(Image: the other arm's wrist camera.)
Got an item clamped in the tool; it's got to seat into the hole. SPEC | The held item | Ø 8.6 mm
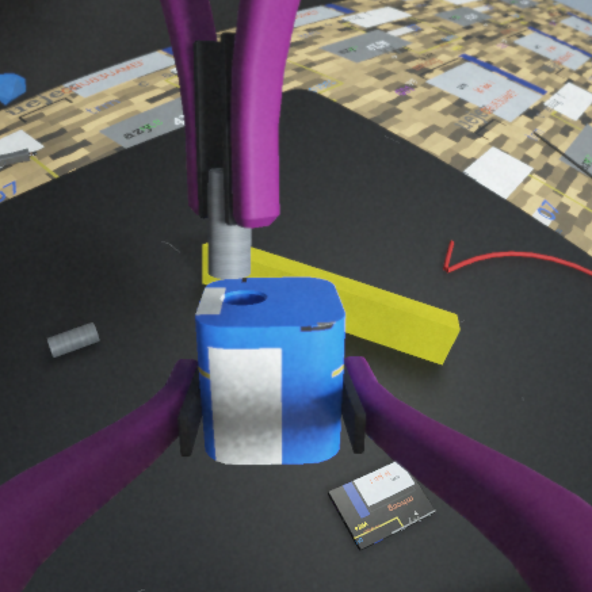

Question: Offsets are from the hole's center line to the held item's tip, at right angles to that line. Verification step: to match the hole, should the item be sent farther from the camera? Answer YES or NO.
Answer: YES
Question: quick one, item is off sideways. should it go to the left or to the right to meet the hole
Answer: to the right
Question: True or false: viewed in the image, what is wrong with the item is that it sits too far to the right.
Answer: False
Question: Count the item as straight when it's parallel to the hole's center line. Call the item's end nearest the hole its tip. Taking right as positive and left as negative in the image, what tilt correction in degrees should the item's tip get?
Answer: 3°
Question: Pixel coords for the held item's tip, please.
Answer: (229, 272)
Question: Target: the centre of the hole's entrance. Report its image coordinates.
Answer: (244, 297)
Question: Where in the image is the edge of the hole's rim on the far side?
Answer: (243, 291)
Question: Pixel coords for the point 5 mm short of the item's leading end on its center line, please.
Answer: (229, 248)
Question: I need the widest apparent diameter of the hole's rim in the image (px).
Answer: 42 px
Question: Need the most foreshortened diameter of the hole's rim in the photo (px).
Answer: 13 px
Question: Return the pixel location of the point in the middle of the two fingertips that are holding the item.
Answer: (230, 219)
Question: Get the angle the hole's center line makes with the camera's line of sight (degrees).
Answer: 72 degrees
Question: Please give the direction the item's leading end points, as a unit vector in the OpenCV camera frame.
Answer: [-0.03, 0.94, 0.33]
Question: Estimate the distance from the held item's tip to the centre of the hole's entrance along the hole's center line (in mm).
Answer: 6.4 mm
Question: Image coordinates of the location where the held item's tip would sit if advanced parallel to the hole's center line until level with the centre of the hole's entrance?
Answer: (230, 302)
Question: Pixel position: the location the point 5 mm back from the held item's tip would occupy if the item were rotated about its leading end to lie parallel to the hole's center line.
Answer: (228, 248)
